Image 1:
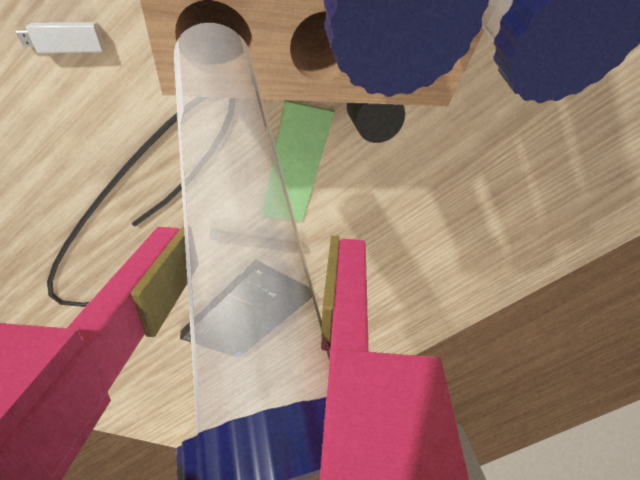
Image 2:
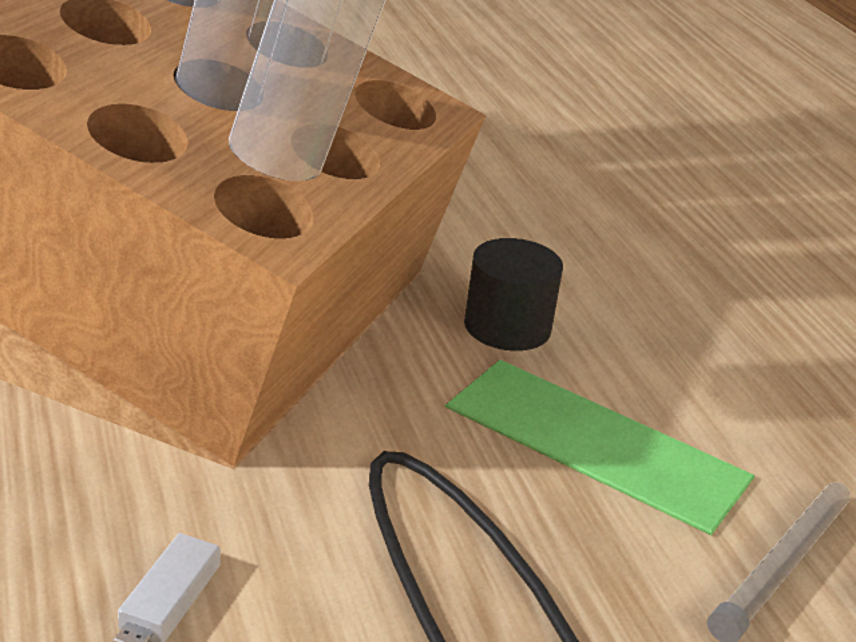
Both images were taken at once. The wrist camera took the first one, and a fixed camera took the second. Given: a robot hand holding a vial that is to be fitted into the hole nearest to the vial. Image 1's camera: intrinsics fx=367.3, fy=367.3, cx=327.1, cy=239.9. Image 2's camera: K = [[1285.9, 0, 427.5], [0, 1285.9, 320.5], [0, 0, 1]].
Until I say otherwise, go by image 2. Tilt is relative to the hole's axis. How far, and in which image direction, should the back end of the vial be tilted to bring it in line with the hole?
2° to the left
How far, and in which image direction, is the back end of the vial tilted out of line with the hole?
2° to the right
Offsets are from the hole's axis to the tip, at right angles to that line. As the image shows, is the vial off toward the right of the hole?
No
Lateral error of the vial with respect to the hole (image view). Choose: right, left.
Left
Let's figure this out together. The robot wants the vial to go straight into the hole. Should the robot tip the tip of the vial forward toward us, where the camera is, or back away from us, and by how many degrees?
Back away from us, 5 degrees.
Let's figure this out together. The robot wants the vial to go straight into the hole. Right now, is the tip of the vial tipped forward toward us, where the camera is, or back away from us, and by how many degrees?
Forward toward us, 5 degrees.
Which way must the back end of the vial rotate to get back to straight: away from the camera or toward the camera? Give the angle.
Toward the camera, 5°
